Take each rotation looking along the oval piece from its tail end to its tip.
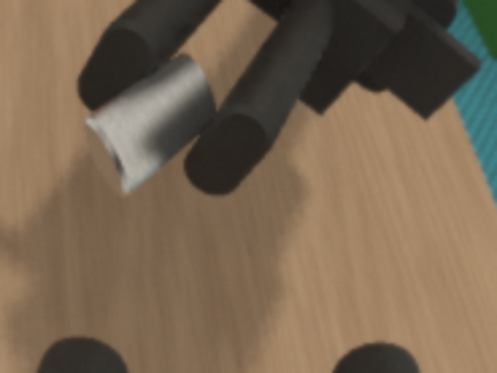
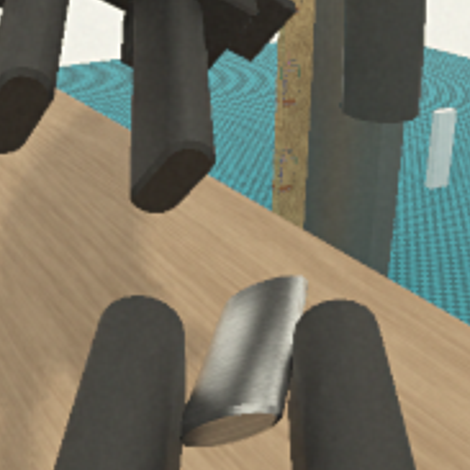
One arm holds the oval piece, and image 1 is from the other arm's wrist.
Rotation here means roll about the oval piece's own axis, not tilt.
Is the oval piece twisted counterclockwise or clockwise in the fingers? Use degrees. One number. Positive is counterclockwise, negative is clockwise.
+30

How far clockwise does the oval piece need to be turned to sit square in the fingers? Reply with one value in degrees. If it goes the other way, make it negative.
+30

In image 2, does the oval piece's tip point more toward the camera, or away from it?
Away
